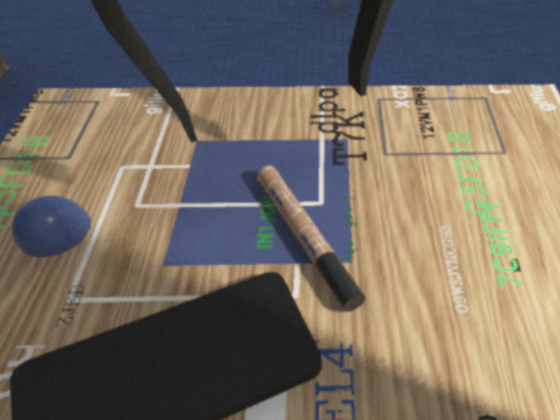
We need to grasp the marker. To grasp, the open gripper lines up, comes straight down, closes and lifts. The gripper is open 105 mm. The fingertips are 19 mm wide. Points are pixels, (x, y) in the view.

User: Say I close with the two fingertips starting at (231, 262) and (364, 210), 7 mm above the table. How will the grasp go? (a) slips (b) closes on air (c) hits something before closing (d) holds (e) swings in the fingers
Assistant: d
